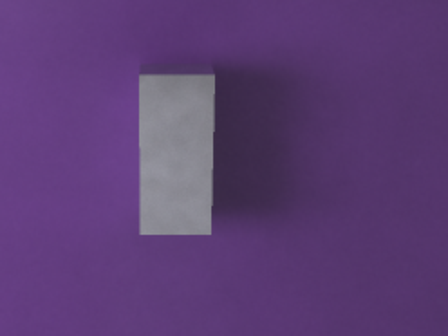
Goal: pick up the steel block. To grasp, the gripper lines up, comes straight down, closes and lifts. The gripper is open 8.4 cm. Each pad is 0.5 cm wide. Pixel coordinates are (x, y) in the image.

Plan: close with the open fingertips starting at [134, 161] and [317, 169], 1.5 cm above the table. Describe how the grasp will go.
It's held firmly, and lifts cleanly.
